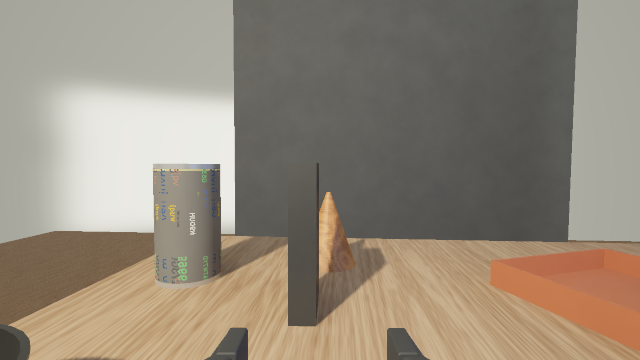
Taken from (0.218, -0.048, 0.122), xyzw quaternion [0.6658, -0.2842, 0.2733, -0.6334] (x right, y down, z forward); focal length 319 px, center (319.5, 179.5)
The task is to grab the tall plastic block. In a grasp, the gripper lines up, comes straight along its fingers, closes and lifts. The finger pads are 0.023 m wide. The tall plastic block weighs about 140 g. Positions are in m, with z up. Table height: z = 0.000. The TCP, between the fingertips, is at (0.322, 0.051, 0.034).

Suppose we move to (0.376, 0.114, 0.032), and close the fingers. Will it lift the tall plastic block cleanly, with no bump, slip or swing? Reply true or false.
false

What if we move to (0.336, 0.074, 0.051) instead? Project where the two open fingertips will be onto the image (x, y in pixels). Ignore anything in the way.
(246, 295) and (365, 295)
